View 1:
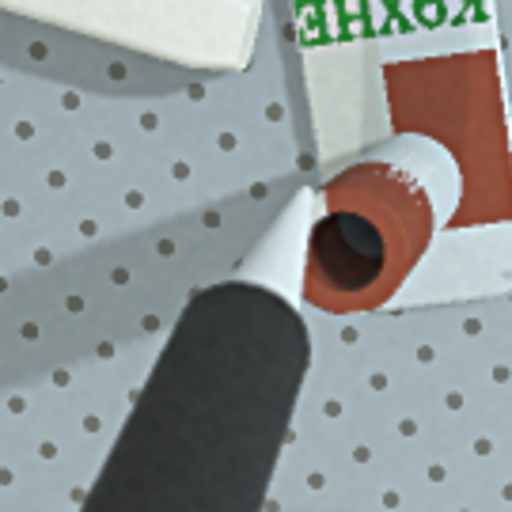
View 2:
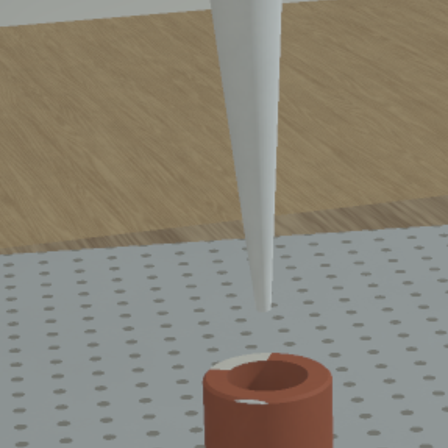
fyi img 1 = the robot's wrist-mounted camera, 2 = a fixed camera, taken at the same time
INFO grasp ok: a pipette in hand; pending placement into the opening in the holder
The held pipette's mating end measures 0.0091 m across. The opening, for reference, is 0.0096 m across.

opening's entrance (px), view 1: [344, 252]
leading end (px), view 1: [305, 194]
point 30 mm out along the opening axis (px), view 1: [300, 297]
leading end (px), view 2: [263, 308]
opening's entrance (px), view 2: [267, 375]
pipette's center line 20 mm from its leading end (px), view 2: [254, 155]
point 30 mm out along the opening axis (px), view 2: [260, 123]
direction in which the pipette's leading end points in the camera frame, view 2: [0.03, 0.86, 0.51]
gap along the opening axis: 5.3 mm
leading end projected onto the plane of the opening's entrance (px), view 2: [264, 350]
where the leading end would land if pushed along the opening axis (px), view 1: [313, 188]

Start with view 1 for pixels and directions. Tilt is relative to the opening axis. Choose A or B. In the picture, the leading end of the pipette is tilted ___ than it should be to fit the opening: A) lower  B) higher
B

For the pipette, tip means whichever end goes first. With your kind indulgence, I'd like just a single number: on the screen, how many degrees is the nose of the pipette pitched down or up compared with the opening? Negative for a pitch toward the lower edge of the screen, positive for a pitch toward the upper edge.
+9°

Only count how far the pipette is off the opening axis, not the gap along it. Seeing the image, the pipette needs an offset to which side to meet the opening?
The right

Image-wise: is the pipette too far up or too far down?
Too far up

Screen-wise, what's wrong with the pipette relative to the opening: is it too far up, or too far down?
It's too far up on the screen.
